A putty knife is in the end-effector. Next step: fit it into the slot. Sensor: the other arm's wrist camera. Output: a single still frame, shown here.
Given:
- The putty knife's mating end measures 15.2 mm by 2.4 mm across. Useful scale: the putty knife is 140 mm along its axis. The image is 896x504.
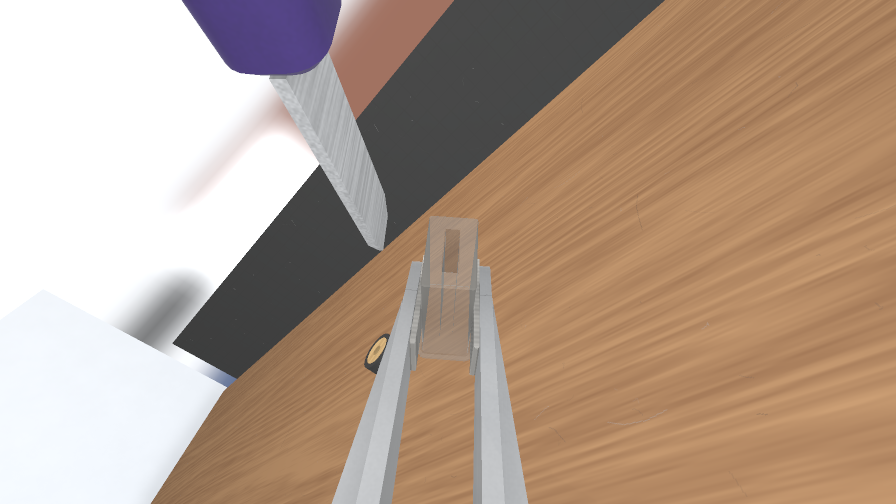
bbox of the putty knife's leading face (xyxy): [378, 216, 387, 250]
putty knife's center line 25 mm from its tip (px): [359, 182]
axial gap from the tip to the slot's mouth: 7.0 mm
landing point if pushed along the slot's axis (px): [385, 249]
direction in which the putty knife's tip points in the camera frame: [0.07, 0.40, 0.91]
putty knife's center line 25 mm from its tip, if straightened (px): [373, 157]
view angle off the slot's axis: 42.3°
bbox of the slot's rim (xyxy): [441, 228, 460, 272]

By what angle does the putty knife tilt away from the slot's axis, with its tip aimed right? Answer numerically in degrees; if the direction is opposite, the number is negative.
7.0

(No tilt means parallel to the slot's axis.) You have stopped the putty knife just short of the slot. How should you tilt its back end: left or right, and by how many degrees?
Right, 7.0°
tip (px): [383, 232]
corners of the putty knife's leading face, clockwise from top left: [383, 216], [387, 216], [383, 250], [378, 250]

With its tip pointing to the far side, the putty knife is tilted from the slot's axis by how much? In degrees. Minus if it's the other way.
17.6

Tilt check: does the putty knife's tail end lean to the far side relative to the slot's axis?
no
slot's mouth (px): [451, 249]
